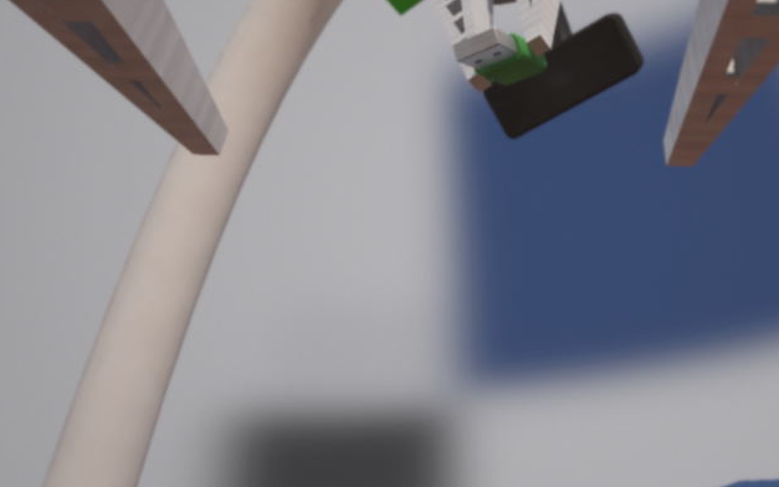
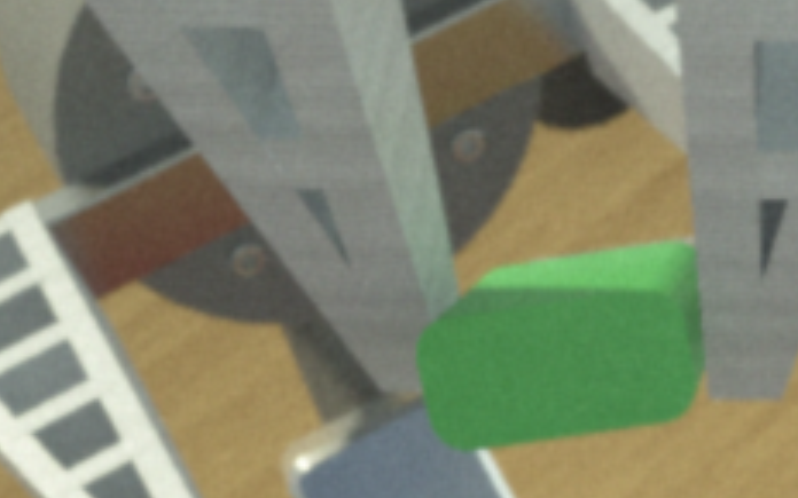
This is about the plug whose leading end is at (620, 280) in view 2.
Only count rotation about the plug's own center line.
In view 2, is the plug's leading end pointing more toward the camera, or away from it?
away

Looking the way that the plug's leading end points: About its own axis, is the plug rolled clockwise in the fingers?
no

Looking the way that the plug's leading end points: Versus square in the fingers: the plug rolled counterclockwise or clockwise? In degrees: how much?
counterclockwise, 10 degrees

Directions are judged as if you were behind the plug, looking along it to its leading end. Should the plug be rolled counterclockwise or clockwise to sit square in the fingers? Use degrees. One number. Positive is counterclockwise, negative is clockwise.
-10

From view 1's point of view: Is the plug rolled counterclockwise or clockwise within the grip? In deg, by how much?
clockwise, 10 degrees
